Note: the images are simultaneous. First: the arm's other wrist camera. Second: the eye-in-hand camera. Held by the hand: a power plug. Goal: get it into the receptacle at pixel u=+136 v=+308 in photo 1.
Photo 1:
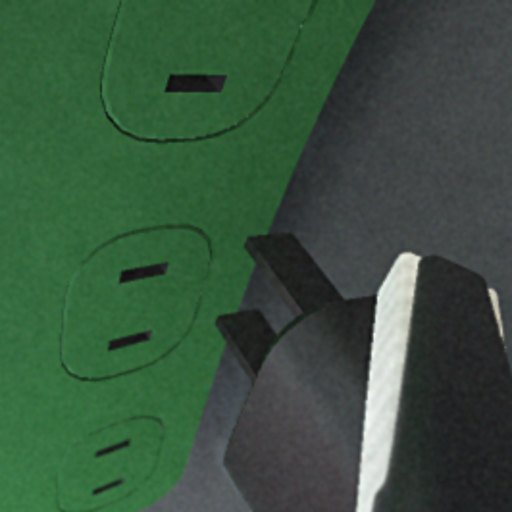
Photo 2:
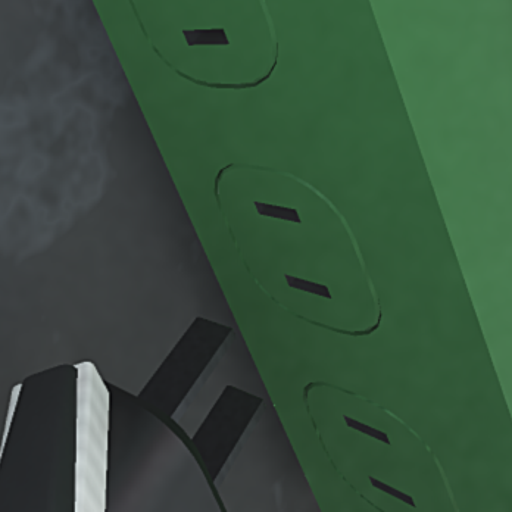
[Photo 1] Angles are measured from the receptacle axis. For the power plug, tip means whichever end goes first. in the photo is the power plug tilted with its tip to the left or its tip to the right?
right
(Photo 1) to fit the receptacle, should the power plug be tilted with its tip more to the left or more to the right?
left
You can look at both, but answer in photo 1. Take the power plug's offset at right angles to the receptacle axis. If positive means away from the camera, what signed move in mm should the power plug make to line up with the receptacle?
+5.0 mm
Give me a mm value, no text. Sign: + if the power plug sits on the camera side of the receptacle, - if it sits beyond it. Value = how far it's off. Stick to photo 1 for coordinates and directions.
5.0
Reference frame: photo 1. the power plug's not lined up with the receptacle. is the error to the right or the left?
to the right
